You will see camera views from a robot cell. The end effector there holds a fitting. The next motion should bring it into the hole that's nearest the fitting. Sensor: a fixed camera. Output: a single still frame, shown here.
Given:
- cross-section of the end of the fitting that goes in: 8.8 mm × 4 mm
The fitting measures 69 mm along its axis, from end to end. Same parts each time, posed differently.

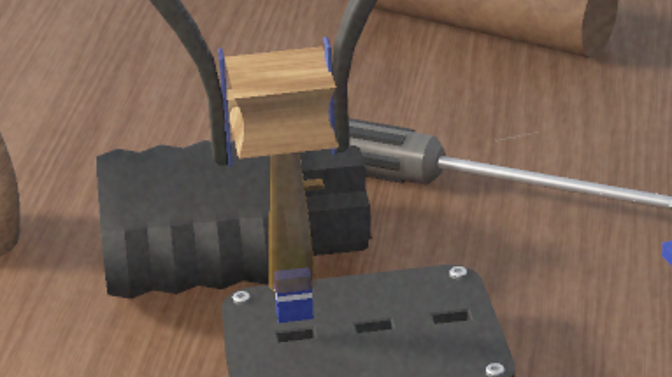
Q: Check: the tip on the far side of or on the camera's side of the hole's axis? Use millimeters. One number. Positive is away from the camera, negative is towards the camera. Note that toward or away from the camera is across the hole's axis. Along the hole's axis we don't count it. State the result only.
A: 0
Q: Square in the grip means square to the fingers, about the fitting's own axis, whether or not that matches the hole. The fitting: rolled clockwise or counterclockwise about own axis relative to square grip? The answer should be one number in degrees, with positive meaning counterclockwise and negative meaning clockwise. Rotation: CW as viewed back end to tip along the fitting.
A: 0
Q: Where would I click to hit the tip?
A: (295, 316)
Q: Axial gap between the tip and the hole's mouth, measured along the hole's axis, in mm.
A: 5 mm

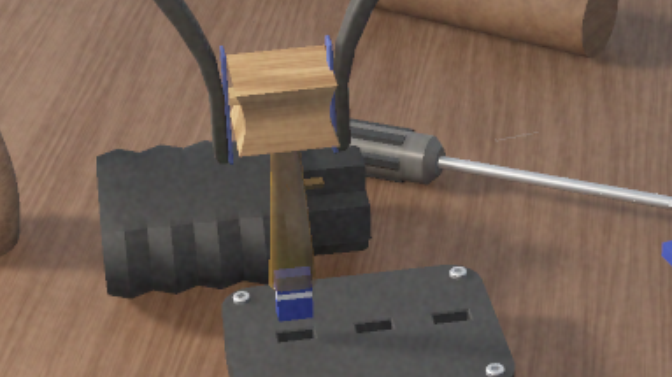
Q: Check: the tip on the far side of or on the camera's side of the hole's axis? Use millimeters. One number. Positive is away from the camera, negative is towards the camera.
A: 0
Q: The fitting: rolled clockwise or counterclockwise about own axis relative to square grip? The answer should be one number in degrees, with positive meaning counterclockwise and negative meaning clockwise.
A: 0
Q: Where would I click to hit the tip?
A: (295, 315)
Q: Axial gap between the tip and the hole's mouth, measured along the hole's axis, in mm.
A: 6 mm
